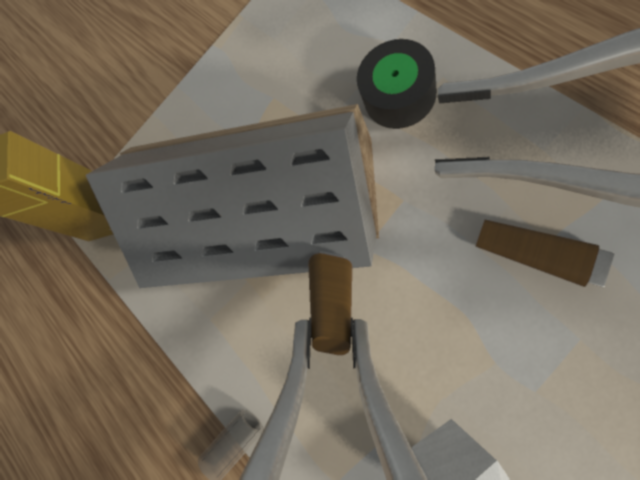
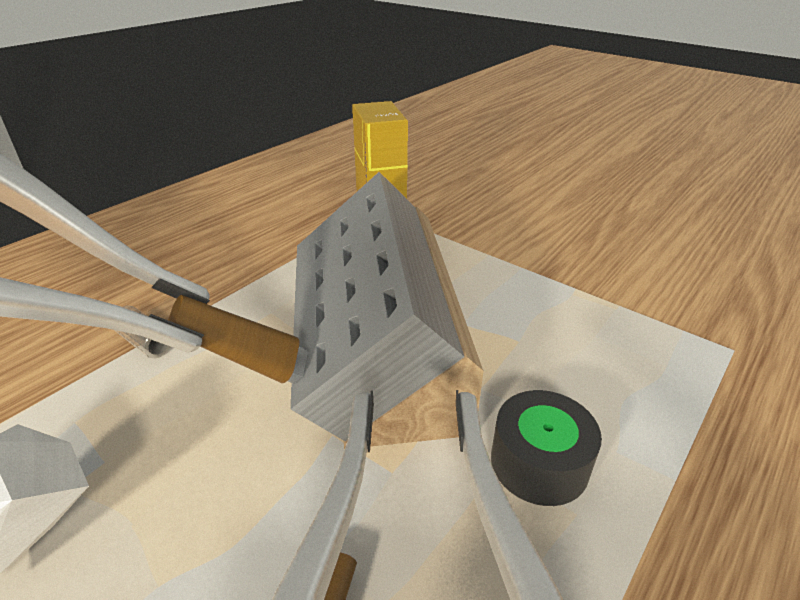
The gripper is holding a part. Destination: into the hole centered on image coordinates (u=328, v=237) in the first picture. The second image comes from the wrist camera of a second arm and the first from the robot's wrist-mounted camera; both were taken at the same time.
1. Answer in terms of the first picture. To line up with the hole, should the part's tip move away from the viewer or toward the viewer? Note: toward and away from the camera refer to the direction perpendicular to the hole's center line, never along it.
toward

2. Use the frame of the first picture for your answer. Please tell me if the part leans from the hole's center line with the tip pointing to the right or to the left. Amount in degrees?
10° left

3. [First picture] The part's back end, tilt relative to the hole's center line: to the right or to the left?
right

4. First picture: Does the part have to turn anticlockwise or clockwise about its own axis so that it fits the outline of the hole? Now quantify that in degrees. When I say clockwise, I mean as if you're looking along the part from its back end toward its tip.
27° anticlockwise
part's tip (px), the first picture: (330, 256)
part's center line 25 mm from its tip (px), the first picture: (330, 292)
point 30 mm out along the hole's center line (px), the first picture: (315, 274)
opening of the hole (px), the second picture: (320, 355)
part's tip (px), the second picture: (302, 365)
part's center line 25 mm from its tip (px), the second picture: (248, 343)
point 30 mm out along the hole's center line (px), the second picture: (260, 315)
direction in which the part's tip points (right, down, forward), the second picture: [0.69, 0.40, 0.60]
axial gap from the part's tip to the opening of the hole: 1.5 mm
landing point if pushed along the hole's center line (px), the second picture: (305, 366)
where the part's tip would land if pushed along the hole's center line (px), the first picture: (330, 255)
